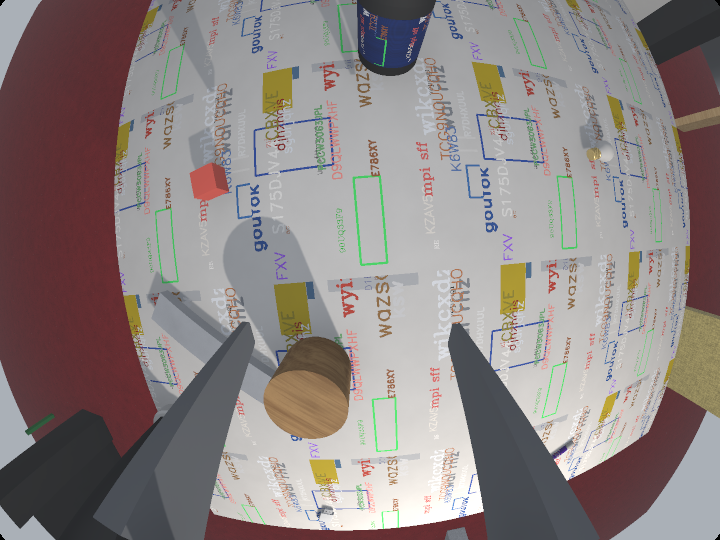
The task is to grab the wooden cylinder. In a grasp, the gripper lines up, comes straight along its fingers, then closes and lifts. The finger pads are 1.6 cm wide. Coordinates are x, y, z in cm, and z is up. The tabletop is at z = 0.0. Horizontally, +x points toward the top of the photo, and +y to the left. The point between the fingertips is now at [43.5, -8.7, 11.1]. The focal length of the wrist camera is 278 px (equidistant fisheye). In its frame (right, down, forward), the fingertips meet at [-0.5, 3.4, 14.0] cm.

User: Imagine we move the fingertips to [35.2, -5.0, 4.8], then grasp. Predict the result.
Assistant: It's held firmly, and lifts cleanly.

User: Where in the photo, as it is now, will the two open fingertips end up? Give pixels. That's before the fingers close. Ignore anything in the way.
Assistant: [251, 392] and [373, 399]
